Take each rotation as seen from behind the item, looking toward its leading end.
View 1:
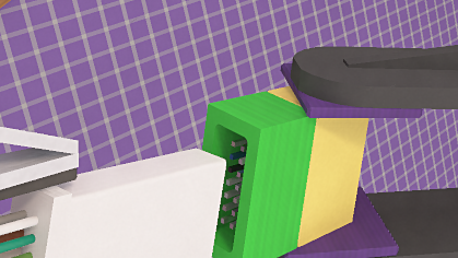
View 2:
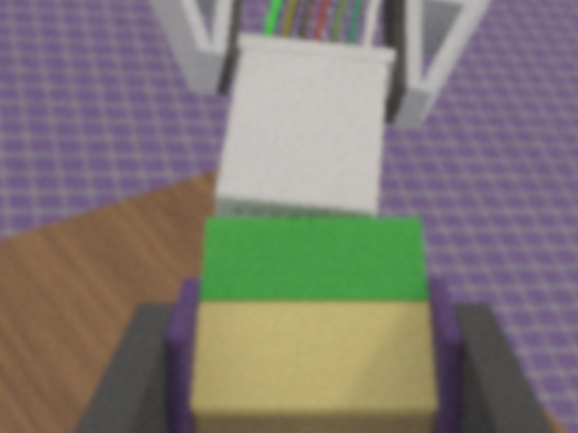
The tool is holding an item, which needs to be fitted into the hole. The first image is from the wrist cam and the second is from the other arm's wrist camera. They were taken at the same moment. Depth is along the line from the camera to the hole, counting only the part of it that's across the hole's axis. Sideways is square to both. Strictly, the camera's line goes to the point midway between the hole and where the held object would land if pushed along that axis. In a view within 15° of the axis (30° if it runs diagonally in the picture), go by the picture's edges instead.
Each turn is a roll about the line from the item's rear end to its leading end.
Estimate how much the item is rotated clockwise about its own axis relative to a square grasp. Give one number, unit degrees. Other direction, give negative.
9
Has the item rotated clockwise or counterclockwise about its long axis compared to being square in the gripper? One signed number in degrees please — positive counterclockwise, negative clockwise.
-9
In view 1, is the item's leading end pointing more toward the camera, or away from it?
Away
